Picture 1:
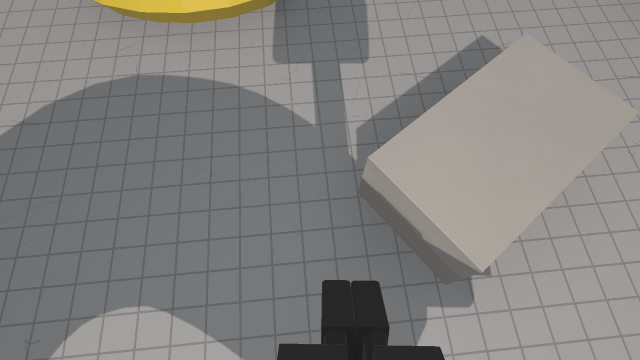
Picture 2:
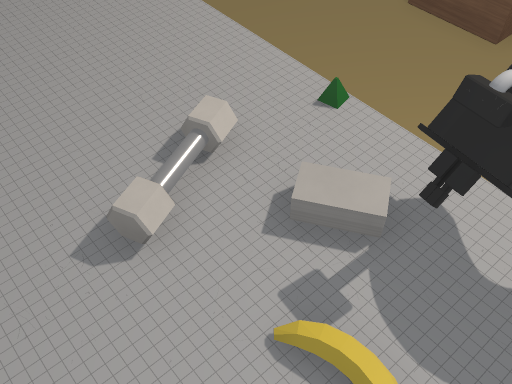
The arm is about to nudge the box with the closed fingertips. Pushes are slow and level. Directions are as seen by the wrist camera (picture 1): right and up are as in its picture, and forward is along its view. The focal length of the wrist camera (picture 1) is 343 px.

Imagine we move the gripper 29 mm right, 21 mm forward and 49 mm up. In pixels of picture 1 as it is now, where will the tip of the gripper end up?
[419, 158]

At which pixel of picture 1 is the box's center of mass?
[487, 155]

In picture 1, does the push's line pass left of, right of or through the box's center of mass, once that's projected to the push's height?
Left of it

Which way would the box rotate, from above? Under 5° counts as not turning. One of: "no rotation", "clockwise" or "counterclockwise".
clockwise

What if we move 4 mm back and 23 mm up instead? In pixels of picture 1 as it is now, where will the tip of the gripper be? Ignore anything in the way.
[350, 234]

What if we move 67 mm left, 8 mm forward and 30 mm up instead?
[153, 208]

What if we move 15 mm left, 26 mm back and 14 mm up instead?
[297, 283]

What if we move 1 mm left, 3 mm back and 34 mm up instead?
[346, 200]

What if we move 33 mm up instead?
[349, 202]
